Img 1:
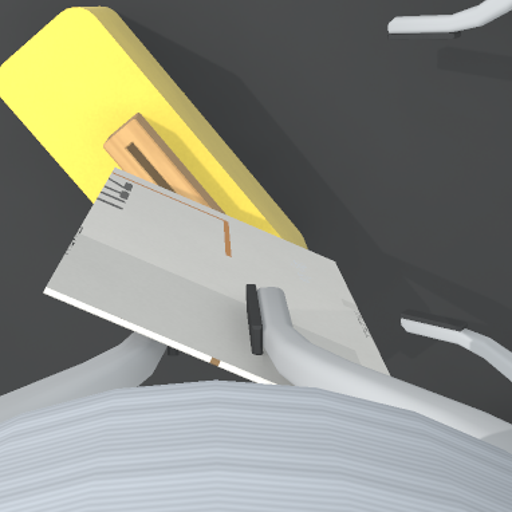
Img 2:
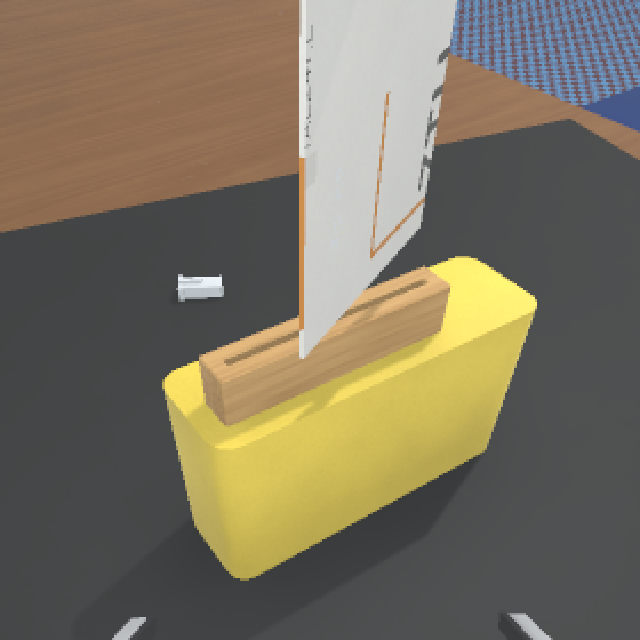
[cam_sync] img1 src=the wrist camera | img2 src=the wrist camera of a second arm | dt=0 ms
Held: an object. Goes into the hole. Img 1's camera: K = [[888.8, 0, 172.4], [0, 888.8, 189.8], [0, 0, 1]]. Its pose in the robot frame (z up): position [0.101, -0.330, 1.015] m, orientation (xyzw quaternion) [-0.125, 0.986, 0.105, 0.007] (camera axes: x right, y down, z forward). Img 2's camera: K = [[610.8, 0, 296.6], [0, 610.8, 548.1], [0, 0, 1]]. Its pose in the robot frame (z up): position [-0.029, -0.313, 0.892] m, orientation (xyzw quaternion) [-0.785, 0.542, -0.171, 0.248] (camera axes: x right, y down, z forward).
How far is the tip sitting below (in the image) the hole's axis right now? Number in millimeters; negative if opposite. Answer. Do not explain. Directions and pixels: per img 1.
-6.9

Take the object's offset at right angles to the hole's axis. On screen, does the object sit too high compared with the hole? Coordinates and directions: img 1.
Yes

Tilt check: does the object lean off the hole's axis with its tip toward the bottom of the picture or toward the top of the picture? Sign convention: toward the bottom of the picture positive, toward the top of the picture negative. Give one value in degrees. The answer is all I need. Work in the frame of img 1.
0.0

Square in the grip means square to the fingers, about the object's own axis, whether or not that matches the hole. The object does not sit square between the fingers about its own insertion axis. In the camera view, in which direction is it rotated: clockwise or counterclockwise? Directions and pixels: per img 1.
Clockwise

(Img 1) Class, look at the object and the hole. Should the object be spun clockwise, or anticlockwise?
clockwise

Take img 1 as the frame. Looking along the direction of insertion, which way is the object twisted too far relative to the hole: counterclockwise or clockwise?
counterclockwise
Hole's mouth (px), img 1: (204, 233)
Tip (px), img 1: (224, 216)
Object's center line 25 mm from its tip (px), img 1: (226, 245)
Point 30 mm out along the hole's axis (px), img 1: (203, 270)
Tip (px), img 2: (366, 286)
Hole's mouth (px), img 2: (331, 318)
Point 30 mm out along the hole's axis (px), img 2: (339, 175)
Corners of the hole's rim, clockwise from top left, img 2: (224, 358), (421, 278), (426, 282), (229, 364)
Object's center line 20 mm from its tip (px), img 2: (376, 182)
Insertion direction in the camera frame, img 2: [0.00, 0.57, 0.82]
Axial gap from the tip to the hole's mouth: 11.2 mm
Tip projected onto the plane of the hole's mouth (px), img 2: (361, 333)
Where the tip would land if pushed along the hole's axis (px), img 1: (223, 205)

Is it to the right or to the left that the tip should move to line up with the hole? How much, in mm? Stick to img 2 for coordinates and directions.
6.8 mm left

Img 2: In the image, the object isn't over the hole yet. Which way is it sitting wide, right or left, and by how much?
Right, 6.8 mm
